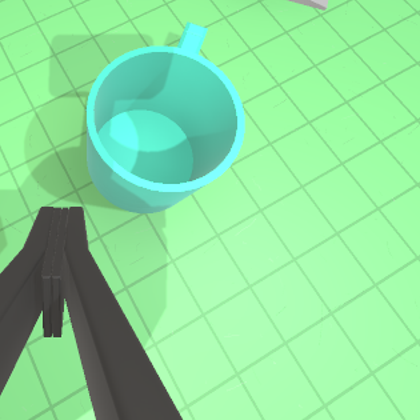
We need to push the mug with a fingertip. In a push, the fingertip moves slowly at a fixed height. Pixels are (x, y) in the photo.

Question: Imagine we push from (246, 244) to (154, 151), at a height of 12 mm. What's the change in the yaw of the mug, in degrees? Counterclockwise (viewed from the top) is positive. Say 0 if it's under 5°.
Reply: 0
